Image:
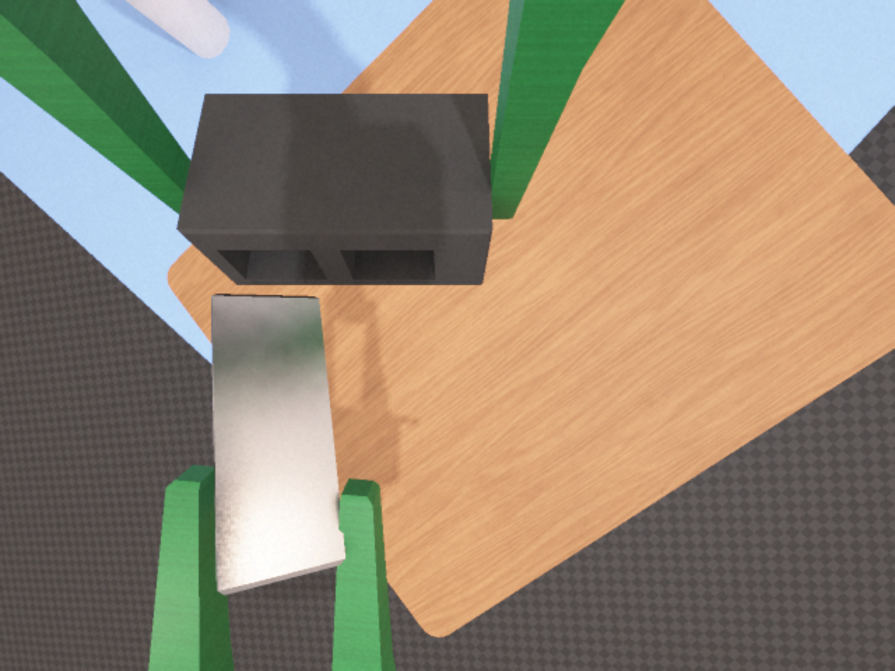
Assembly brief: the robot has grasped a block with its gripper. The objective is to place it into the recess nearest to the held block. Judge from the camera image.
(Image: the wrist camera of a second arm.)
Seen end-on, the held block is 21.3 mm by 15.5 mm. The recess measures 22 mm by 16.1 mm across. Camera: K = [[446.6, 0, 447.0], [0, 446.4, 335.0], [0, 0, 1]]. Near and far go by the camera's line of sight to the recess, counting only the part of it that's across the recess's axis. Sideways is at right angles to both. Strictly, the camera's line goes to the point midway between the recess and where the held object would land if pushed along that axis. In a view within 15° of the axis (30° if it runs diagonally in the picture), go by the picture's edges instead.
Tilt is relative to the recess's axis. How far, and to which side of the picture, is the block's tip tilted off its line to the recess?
9° to the left
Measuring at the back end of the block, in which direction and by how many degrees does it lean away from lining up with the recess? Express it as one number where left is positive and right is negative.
-9°
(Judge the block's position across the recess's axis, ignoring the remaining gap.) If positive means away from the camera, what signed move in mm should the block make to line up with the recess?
+6.6 mm
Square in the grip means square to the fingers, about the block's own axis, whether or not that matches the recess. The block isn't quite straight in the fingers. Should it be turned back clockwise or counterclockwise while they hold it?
It should be turned back counterclockwise, 26 degrees.
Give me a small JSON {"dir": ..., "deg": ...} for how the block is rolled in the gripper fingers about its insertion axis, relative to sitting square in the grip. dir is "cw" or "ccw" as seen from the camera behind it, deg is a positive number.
{"dir": "cw", "deg": 26}
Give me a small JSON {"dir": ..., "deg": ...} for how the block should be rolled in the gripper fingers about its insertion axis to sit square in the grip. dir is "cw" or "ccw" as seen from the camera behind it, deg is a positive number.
{"dir": "ccw", "deg": 26}
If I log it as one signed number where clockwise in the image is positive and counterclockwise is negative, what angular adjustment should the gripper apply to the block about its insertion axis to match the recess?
-27°
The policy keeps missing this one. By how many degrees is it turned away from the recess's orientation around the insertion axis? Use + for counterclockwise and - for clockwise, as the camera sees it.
-27°
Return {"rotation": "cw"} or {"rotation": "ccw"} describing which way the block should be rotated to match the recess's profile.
{"rotation": "ccw"}
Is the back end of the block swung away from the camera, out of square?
No
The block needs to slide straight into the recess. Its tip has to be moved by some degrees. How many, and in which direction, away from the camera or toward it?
4 degrees, toward the camera.
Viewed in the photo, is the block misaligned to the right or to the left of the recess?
Left
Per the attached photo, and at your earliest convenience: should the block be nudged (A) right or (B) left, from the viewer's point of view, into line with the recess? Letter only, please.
A
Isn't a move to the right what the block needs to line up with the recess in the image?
Yes
